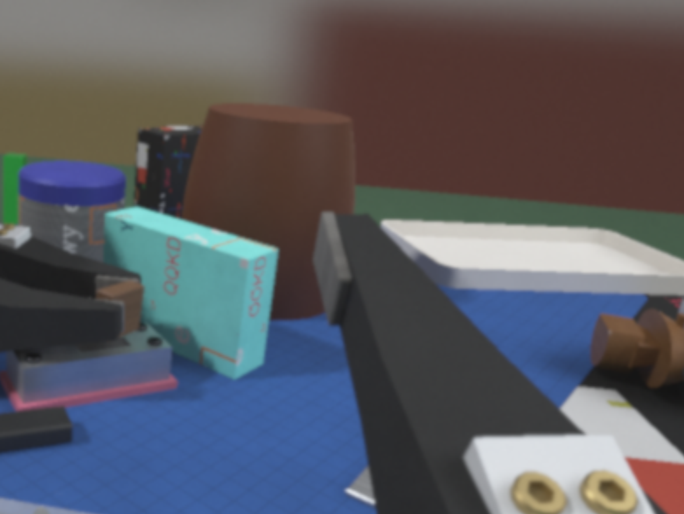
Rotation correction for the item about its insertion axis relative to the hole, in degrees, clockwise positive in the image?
+29
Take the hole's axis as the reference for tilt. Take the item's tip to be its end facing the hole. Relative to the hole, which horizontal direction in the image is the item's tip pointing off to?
Left
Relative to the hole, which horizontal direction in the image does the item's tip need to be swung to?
Right
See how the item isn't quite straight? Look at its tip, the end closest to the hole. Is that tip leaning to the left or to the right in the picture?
Left
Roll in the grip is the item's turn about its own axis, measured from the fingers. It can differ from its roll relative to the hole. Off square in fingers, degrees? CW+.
+23°
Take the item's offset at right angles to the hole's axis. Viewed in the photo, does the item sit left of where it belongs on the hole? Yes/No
No
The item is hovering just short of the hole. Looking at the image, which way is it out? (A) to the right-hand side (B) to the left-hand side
A
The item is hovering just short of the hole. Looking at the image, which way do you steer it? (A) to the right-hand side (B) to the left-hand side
B
